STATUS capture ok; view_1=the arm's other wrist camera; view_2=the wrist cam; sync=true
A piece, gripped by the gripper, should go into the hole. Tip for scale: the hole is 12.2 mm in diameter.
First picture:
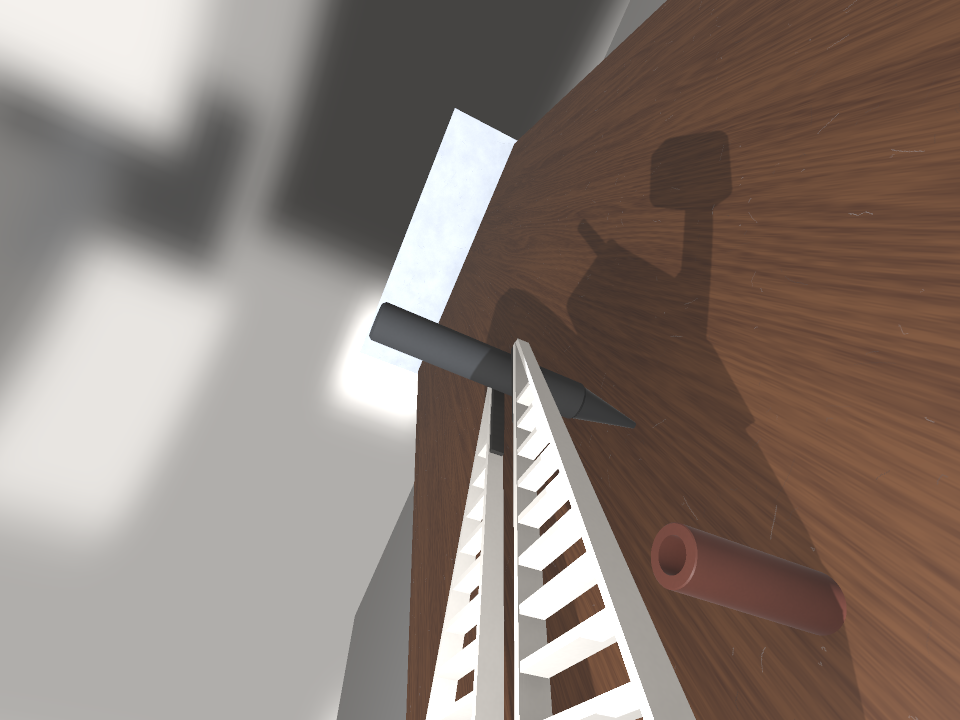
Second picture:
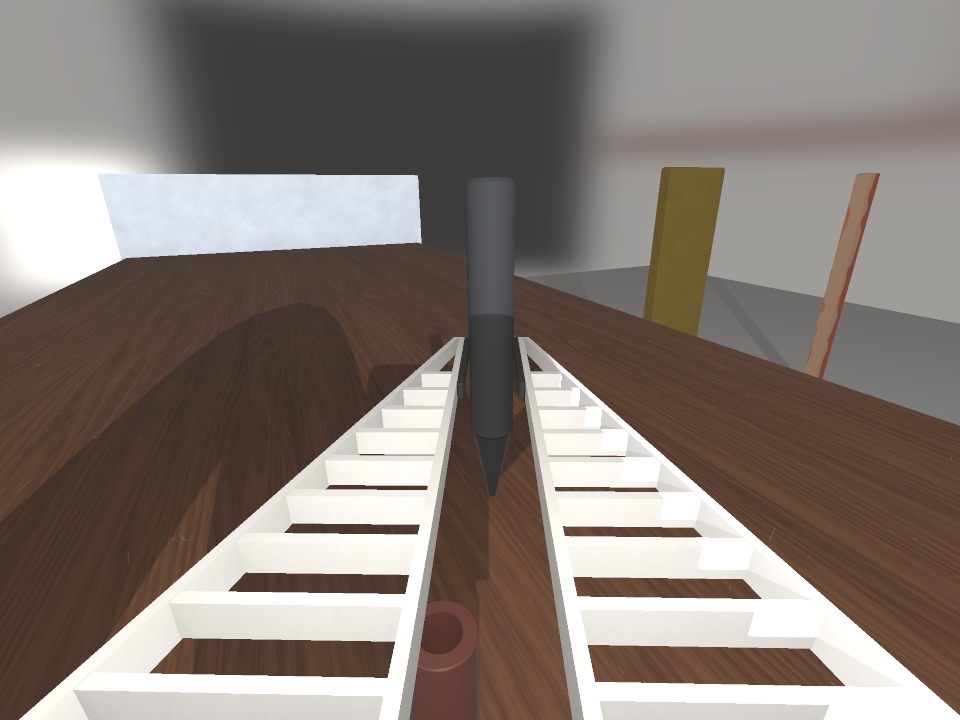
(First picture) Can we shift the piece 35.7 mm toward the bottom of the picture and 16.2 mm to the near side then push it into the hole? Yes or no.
Yes. It's already straight, so go ahead.
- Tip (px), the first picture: (633, 425)
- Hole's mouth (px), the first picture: (671, 554)
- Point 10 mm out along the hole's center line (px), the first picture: (645, 546)
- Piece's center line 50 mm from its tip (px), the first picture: (506, 373)
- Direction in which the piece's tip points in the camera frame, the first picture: [0.91, 0.37, 0.19]
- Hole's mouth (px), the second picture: (440, 632)
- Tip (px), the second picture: (492, 494)
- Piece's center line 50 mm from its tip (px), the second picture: (491, 347)
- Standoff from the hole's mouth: 15.6 mm
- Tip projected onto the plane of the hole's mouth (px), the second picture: (492, 533)
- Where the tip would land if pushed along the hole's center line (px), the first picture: (670, 439)
